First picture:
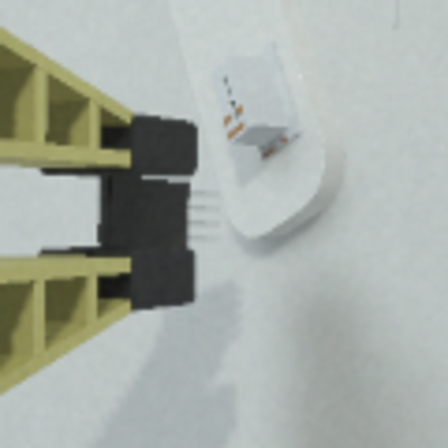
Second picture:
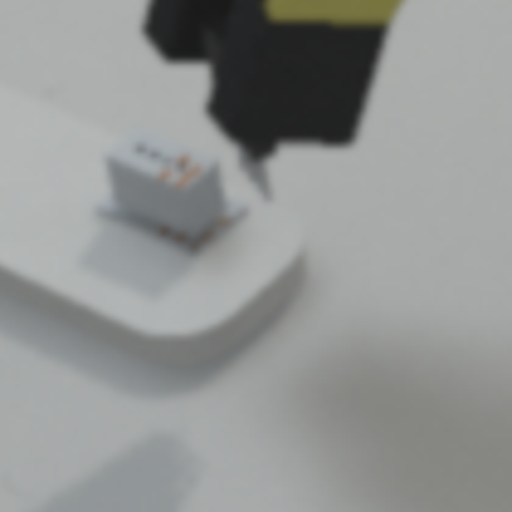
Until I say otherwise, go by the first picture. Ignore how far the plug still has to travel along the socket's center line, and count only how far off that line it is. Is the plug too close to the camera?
Yes.
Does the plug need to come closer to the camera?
No.
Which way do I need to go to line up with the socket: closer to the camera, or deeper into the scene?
Deeper into the scene.
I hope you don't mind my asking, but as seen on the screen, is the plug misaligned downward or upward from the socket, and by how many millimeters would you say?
Downward, 20.9 mm
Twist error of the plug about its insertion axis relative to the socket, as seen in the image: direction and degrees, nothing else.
clockwise 25°
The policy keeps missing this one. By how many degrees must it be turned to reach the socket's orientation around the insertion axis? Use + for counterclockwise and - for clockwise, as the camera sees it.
25°
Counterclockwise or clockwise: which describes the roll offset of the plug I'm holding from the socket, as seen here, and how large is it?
Clockwise, 25°.
